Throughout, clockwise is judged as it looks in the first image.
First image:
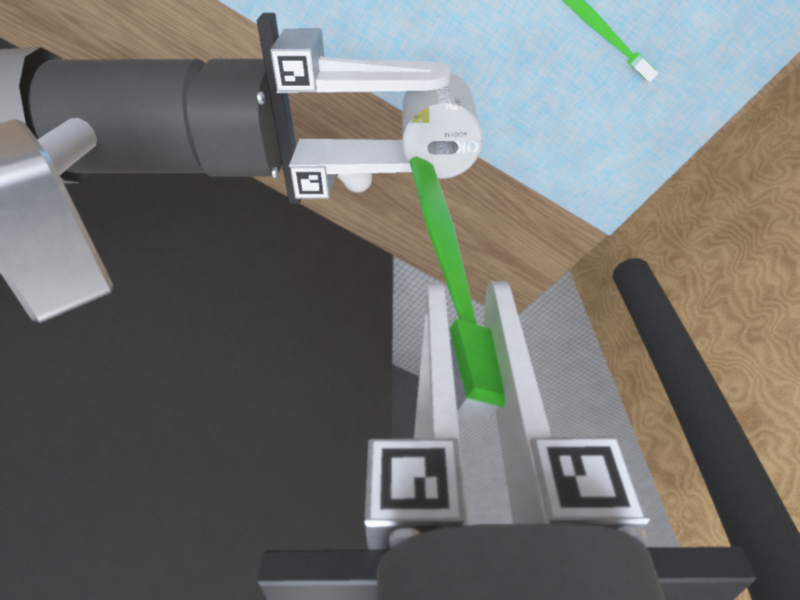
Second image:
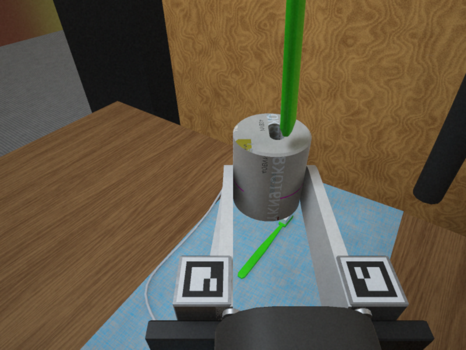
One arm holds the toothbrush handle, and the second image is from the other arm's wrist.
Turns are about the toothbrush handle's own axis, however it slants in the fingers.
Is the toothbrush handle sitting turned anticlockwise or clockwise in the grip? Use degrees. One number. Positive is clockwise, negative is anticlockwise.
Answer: 26
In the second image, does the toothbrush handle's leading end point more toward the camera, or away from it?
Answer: away
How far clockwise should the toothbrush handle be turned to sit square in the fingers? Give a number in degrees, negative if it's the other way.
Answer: -26
